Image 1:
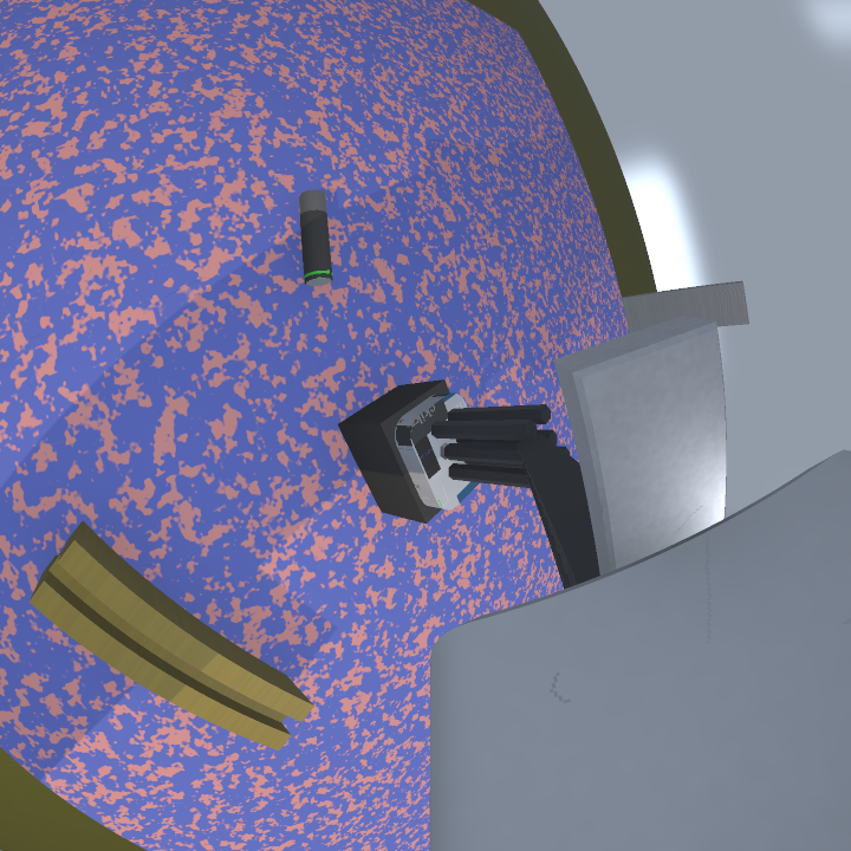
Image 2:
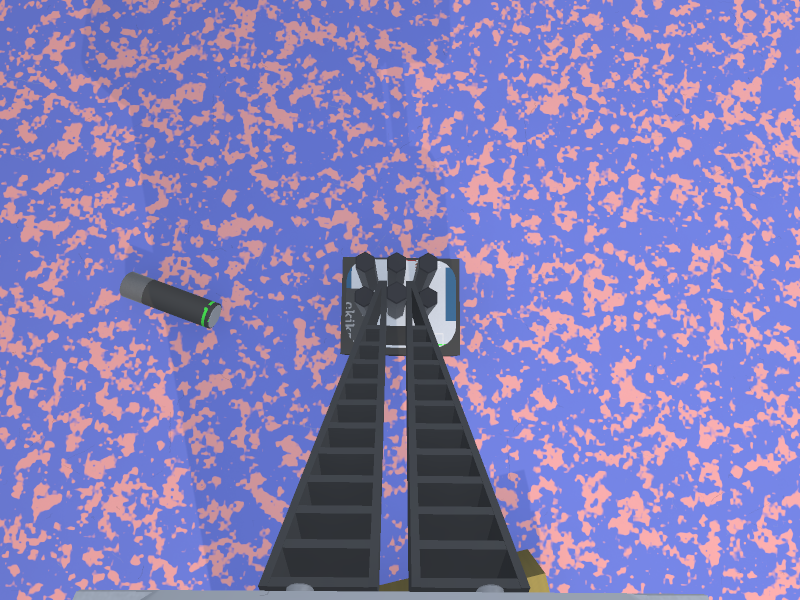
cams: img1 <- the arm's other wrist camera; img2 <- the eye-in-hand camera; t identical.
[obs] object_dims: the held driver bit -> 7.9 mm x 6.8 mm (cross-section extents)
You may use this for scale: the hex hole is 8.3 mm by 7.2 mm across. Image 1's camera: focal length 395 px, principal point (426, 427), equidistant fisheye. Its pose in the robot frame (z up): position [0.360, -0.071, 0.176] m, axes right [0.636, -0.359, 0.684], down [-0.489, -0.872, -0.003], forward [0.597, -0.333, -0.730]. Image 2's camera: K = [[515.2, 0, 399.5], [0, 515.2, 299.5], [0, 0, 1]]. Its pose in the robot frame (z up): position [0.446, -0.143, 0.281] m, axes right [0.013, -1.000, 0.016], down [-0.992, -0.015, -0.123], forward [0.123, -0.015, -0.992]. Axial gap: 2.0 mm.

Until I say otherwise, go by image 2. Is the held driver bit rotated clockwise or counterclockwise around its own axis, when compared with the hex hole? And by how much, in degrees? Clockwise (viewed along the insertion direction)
0°
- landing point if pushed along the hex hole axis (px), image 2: (395, 311)
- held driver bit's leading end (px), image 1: (448, 451)
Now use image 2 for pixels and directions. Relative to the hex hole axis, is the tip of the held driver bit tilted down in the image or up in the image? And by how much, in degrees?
0°
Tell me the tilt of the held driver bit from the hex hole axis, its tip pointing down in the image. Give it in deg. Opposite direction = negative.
0
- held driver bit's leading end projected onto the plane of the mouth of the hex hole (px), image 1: (445, 451)
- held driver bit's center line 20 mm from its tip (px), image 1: (482, 453)
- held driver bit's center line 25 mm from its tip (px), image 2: (395, 304)
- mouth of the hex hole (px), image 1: (445, 451)
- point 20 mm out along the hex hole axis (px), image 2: (395, 306)
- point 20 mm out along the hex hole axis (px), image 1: (478, 452)
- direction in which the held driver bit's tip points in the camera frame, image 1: [-0.68, 0.00, 0.73]
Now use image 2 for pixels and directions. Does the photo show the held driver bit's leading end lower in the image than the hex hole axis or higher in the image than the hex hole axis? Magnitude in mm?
0.0 mm
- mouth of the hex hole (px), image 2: (395, 311)
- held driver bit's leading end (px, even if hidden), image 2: (395, 310)
